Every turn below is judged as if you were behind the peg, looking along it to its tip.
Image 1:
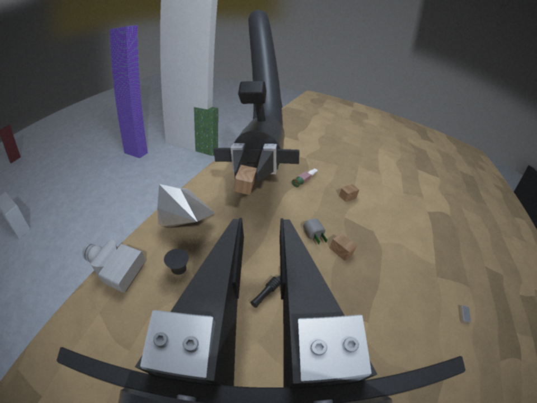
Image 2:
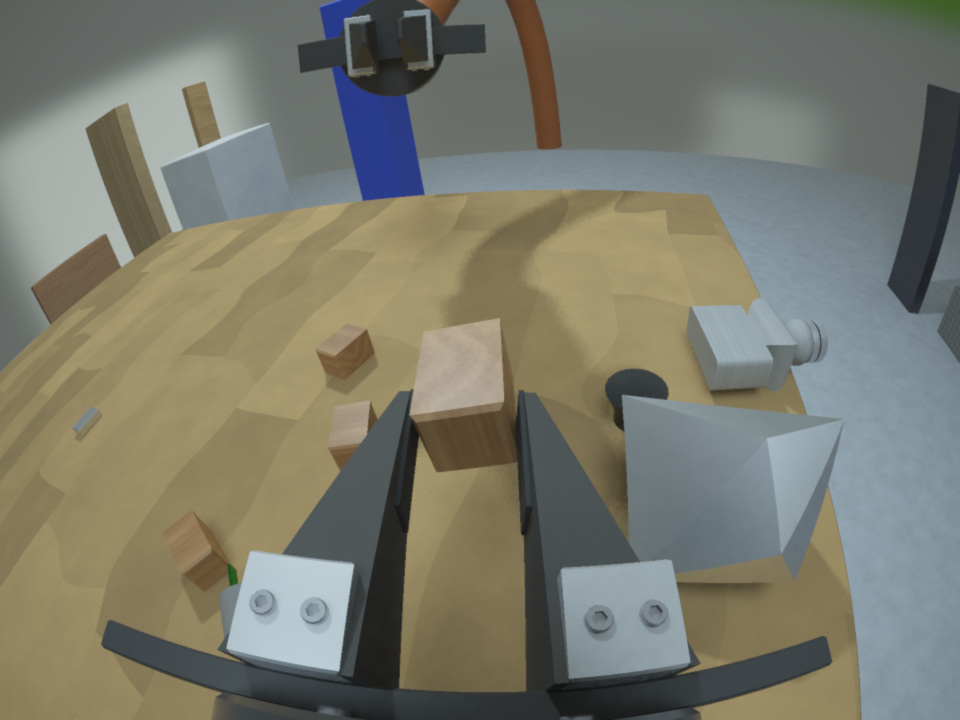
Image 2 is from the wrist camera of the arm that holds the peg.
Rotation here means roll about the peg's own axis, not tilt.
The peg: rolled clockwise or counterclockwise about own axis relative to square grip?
counterclockwise
